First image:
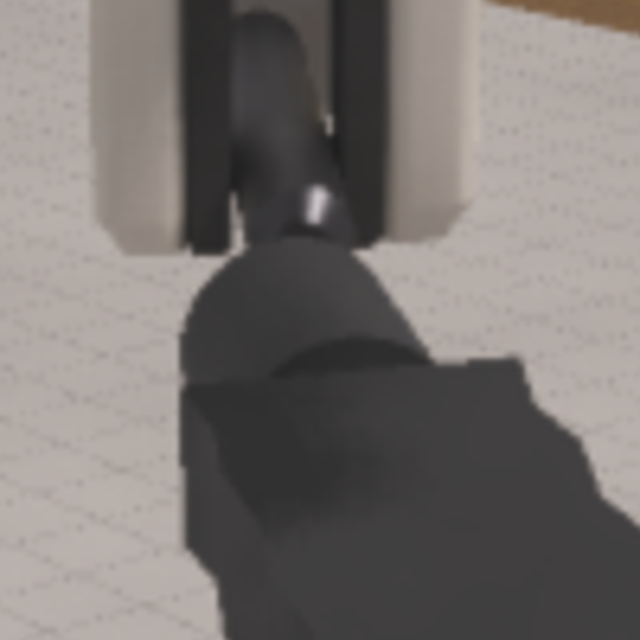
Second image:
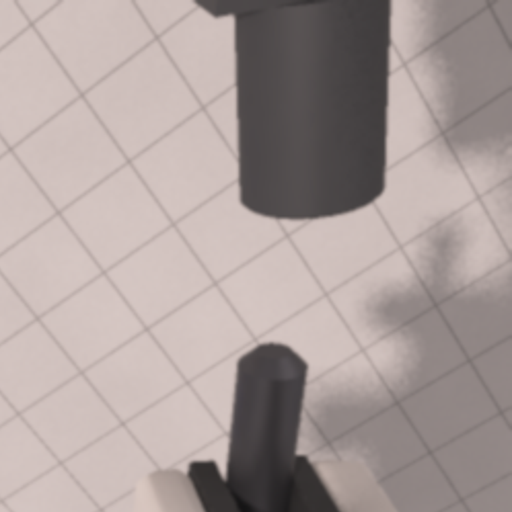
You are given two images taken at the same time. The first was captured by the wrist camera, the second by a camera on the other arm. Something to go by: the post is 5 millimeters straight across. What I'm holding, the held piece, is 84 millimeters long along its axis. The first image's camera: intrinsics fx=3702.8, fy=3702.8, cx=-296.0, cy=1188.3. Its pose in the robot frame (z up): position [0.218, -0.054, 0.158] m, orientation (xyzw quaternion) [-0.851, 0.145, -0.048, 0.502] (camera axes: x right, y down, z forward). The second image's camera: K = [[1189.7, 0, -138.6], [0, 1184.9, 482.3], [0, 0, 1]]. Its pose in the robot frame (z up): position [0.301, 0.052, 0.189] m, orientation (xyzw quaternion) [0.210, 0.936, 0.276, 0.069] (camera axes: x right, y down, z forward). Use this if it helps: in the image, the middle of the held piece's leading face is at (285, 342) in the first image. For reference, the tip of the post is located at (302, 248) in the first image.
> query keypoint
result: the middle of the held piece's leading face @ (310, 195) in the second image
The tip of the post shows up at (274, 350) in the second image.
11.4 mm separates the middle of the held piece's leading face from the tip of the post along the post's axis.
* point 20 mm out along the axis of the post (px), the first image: (335, 390)
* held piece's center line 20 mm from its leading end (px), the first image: (380, 506)
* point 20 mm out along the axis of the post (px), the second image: (307, 71)
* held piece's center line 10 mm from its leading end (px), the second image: (310, 47)
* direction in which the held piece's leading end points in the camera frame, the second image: [0.19, 0.84, 0.51]
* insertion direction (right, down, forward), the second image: [0.07, 0.85, 0.53]
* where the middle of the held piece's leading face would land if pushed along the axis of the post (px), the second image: (291, 345)
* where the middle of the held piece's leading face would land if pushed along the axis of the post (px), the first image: (269, 264)
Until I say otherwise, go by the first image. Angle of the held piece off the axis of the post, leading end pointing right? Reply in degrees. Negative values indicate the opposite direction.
-6
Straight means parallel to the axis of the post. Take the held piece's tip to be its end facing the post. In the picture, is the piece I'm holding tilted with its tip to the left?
Yes
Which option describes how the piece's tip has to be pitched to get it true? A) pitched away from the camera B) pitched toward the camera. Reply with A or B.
A
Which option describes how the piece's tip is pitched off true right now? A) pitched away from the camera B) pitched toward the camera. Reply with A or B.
B
